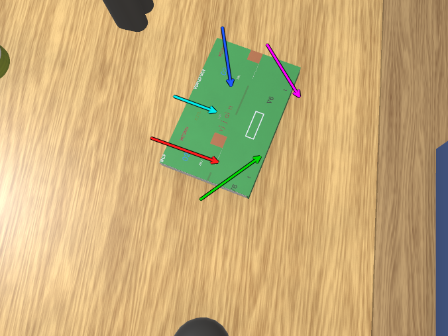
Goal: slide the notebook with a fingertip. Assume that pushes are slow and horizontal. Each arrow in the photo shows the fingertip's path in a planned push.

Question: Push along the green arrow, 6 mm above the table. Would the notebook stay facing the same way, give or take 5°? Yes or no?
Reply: No
